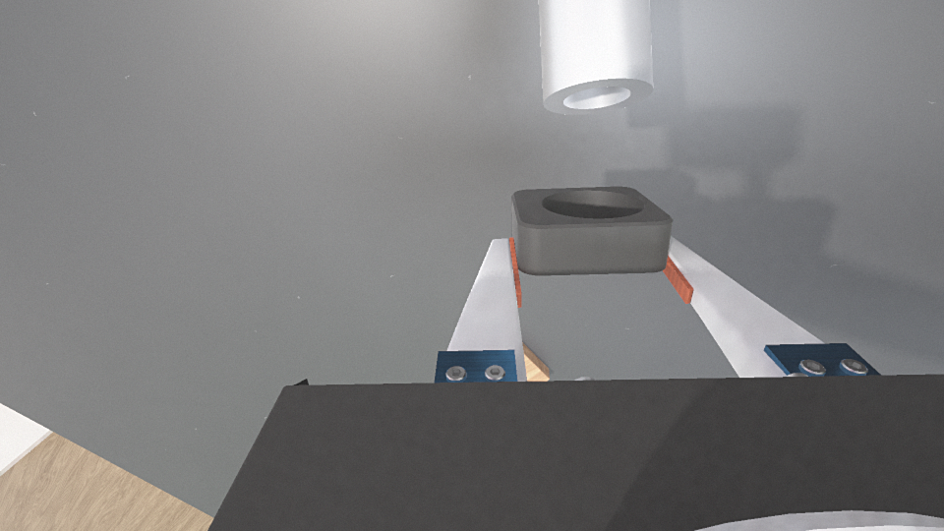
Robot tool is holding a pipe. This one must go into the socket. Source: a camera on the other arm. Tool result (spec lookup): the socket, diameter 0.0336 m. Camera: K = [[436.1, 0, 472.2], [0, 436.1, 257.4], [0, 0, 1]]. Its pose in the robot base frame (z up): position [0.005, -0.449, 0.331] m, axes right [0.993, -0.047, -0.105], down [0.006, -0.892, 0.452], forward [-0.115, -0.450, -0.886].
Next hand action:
Tilt the pipe's rear end 6° right and 21° to the near side, pivoting on its leading end. Move the pipe 0.7 mm right and 5.0 mm to the near side. Then slide it straight in.
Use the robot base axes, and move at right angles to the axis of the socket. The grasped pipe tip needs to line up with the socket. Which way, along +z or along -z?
+z
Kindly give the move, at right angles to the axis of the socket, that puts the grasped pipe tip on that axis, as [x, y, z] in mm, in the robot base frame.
[0.0, 0.3, 5.1]
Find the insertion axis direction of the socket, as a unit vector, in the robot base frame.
[0.00, -1.00, 0.07]
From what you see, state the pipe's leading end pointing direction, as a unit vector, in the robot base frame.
[0.05, -0.90, 0.42]
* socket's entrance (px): (591, 203)
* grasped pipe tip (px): (596, 98)
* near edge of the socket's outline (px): (590, 218)
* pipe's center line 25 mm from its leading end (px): (593, 18)
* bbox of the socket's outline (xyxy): [541, 190, 645, 218]
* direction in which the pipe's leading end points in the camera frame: [0.05, 1.00, 0.03]
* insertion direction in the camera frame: [0.04, 0.92, 0.39]
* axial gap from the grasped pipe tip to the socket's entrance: 32.7 mm
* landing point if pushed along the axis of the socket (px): (589, 199)
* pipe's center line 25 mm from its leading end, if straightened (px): (602, 8)
